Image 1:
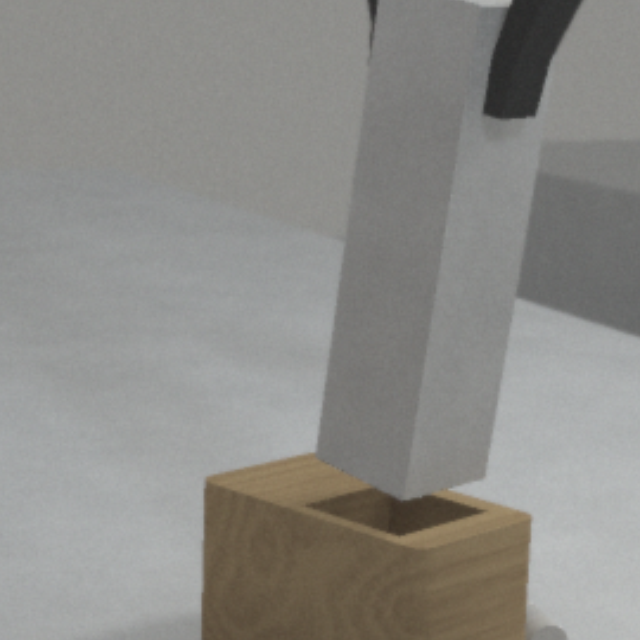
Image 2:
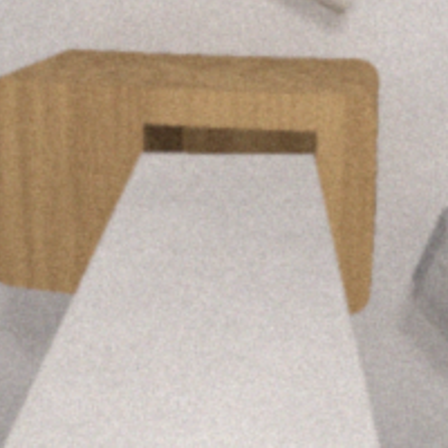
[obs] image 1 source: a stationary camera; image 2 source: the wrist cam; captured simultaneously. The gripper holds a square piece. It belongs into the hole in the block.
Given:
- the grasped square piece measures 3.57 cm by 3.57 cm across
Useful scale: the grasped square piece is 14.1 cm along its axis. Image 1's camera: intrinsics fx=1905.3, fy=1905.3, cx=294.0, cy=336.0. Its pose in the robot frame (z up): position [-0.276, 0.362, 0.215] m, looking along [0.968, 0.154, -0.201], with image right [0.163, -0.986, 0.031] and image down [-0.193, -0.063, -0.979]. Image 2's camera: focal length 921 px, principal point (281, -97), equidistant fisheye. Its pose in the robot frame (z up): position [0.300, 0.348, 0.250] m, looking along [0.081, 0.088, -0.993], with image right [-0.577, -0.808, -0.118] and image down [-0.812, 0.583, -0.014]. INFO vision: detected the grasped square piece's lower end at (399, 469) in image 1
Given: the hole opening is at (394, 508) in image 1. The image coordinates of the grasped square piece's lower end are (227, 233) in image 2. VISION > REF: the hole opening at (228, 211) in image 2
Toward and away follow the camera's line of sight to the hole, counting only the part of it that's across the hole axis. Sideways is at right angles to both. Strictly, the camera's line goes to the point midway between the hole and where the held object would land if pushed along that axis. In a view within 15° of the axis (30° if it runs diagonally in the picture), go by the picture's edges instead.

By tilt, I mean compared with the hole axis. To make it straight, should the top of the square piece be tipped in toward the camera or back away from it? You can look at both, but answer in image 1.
It should be tipped 6 degrees back away from the camera.
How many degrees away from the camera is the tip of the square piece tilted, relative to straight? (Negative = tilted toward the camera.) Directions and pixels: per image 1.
6°
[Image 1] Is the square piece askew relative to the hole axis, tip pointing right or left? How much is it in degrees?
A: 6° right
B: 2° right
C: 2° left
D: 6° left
D
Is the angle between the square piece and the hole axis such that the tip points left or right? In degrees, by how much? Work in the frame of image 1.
left, 6°
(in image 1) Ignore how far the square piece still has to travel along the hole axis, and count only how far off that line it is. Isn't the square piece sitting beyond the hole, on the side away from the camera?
No
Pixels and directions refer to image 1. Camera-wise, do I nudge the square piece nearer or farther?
farther
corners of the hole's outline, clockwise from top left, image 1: (301, 505), (390, 482), (488, 511), (399, 536)
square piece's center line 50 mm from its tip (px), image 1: (424, 308)
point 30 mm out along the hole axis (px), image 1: (399, 410)
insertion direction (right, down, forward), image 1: [-0.03, 0.98, 0.20]
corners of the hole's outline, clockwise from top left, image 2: (142, 123), (316, 131), (313, 294), (146, 283)
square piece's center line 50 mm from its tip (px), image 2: (218, 337)
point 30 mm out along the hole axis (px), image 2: (201, 257)
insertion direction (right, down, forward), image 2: [0.12, 0.01, 0.99]
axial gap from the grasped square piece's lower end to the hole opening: 1.26 cm
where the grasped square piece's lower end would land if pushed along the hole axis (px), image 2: (237, 215)
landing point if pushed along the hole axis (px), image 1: (398, 510)
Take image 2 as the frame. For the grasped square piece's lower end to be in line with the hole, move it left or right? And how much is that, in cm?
left, 0.22 cm
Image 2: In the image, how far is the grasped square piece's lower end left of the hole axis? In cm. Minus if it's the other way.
-0.22
